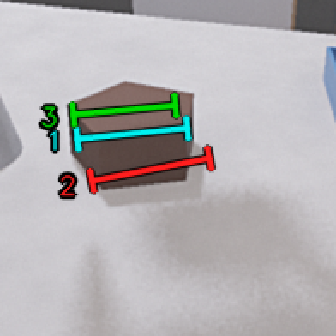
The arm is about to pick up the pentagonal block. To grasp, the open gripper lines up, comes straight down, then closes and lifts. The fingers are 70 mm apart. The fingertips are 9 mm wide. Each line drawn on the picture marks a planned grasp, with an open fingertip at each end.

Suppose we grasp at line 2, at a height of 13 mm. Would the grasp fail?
Yes.
